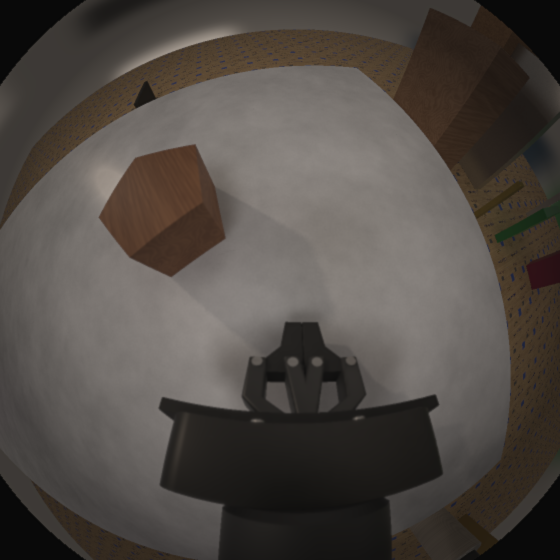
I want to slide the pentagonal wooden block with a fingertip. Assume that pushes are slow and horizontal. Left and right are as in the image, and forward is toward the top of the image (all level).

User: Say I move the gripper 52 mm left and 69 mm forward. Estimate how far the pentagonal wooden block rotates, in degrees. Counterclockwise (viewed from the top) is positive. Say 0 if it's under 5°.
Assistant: 12

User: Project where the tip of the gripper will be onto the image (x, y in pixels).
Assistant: (214, 213)

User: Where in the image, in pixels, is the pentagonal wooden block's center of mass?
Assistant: (165, 209)

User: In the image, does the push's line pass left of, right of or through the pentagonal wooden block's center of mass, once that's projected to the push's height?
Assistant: Right of it

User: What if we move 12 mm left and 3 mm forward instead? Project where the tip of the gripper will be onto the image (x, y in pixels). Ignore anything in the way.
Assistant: (277, 323)

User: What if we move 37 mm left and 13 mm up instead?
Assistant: (224, 328)

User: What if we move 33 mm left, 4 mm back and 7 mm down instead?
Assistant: (241, 334)
